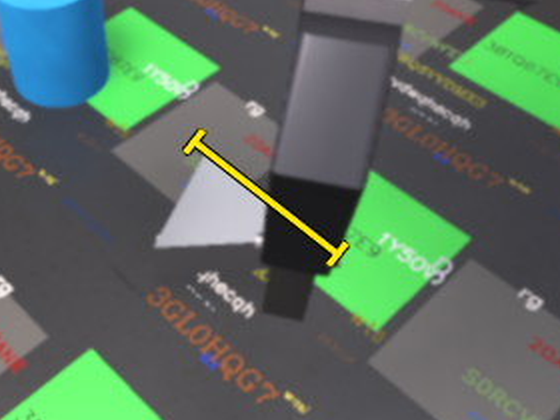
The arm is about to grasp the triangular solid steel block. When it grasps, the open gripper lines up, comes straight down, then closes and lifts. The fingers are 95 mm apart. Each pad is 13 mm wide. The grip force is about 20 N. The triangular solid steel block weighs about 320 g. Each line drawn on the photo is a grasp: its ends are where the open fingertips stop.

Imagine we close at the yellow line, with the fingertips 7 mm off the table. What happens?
The fingers miss it, and close on air.
